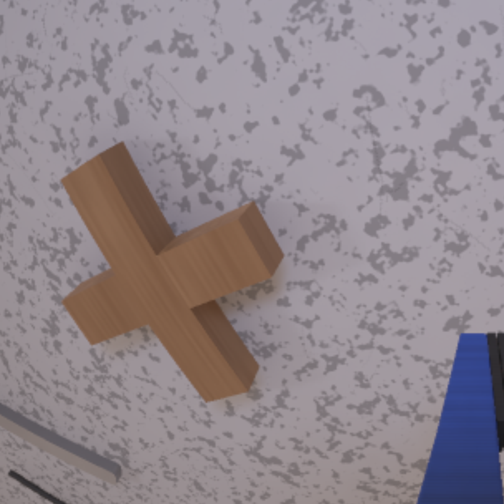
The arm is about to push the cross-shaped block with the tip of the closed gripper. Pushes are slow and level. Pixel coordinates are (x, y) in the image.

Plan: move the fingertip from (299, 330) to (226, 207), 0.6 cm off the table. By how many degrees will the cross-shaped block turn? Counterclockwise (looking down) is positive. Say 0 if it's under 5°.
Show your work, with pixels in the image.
In the image, it goes mostly up.
The center of mass is at (161, 281).
The push's line passes right of the center of mass.
Pushing up, right of the center of mass, turns it counterclockwise.
Answer: 30
